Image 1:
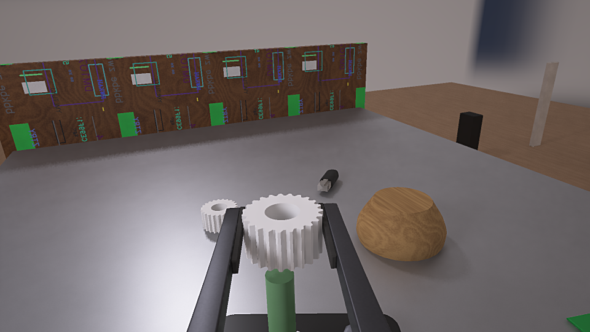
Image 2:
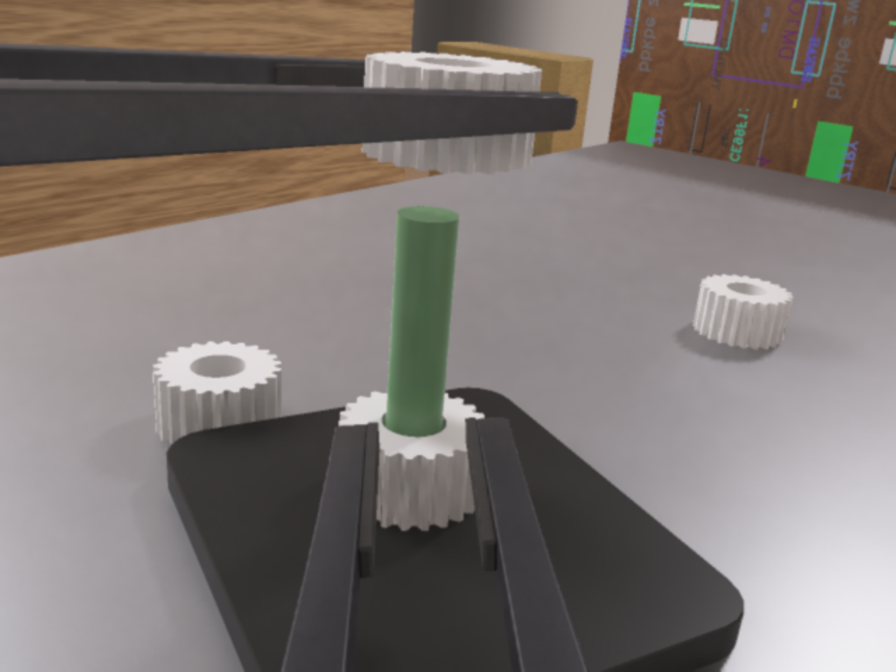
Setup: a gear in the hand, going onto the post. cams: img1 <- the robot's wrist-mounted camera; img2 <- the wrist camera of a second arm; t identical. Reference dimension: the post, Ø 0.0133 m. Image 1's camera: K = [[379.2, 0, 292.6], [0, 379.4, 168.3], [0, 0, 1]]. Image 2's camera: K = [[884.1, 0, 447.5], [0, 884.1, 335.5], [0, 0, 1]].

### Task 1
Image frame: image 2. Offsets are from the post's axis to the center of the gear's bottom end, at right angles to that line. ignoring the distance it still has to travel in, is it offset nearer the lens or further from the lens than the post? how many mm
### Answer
nearer the lens, 1.1 mm
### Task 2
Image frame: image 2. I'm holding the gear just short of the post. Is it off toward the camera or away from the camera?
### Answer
It's off toward the camera.
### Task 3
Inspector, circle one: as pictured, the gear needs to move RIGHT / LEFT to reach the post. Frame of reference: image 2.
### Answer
Left
